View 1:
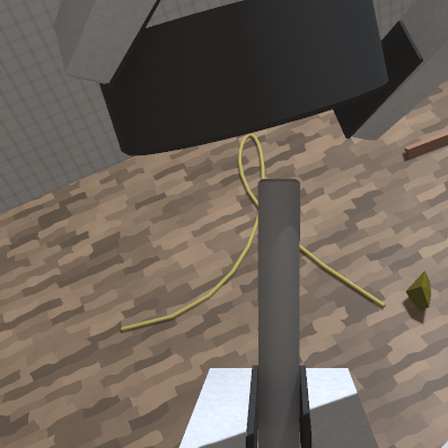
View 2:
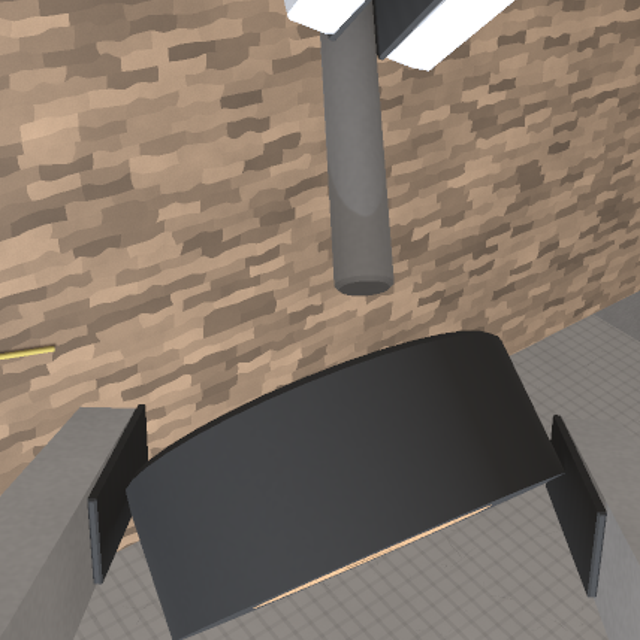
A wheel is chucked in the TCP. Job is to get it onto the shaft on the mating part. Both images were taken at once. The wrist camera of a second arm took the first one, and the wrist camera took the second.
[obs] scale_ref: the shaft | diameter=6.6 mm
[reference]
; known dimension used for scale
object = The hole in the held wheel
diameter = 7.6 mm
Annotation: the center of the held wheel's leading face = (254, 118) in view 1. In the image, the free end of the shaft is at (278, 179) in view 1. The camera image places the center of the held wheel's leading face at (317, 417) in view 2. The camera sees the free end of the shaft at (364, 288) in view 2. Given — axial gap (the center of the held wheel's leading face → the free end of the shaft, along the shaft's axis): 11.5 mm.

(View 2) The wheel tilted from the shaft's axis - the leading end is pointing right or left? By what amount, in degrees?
19 degrees left

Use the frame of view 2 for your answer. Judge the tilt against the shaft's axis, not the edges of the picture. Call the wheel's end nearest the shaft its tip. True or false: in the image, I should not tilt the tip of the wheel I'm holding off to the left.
True

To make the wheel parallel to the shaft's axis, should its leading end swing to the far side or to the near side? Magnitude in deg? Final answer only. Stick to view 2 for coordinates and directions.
1 degree to the near side

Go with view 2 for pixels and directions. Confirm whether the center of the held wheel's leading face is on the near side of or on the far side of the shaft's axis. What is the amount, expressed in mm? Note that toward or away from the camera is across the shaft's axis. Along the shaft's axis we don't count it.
14.5 mm to the far side
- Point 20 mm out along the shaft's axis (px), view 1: (278, 48)
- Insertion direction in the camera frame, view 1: [0.00, 1.00, 0.09]
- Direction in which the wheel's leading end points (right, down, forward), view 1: [0.25, 0.92, 0.30]
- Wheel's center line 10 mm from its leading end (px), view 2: (348, 495)
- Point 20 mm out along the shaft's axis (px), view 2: (376, 473)
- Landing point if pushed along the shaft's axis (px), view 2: (312, 325)
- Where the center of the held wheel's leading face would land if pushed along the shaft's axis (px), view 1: (255, 183)
